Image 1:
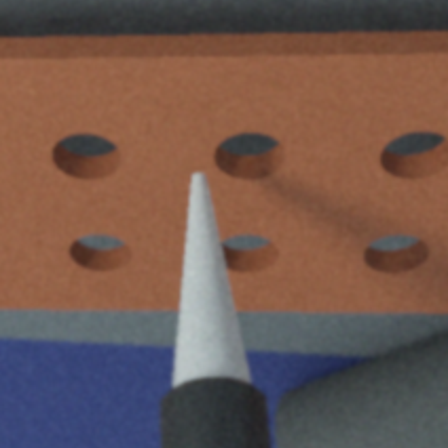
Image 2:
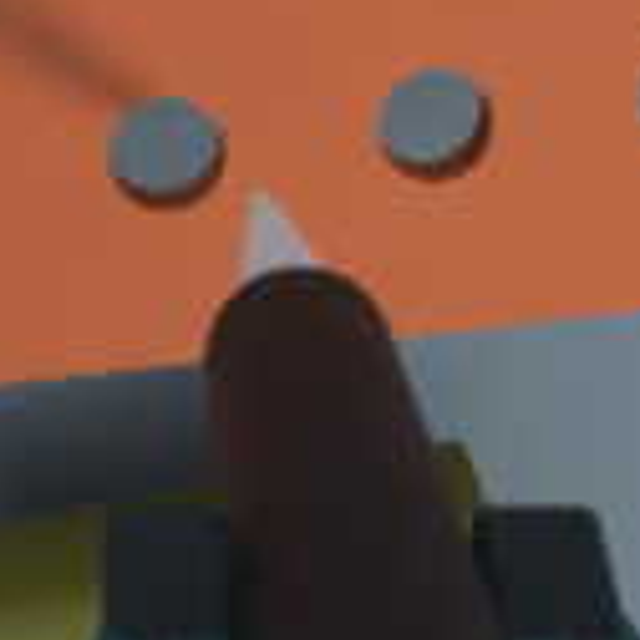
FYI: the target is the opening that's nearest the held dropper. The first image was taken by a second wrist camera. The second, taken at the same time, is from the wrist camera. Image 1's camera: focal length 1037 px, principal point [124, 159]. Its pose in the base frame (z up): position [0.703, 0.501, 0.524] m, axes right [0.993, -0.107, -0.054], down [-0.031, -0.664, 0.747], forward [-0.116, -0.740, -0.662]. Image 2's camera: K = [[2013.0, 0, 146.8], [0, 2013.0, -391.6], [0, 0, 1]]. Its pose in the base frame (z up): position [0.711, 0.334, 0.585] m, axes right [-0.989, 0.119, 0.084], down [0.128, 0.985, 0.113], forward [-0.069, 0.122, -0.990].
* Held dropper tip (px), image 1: [199, 177]
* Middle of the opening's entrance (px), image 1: [249, 156]
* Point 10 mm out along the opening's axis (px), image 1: [251, 215]
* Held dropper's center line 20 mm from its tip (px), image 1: [207, 315]
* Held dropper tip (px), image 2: [261, 202]
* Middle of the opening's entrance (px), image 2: [166, 154]
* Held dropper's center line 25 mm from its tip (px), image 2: [291, 325]
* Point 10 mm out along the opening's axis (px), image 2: [179, 205]
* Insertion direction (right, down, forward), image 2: [-0.08, -0.11, 0.99]
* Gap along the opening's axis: 5.7 mm
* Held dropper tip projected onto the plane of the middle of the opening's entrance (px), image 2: [251, 174]
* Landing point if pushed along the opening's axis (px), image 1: [199, 144]
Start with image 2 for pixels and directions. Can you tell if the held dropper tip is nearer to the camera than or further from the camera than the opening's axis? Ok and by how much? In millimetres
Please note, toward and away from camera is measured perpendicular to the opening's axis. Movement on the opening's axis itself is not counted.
Further, 3.6 mm
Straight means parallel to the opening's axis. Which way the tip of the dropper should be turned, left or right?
It should be turned to the left.
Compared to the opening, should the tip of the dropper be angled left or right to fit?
Left.
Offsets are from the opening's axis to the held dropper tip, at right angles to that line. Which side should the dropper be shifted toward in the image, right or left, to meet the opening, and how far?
Left, 6.0 mm
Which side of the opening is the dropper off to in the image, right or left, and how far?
Right, 6.0 mm
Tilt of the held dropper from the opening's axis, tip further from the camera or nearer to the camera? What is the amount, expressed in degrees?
Further, 6°
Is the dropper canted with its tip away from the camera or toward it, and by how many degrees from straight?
Tip away from the camera, 6°
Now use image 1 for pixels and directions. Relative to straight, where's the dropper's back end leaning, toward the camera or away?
It's leaning away from the camera.
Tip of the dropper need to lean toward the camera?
No
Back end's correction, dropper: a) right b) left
b
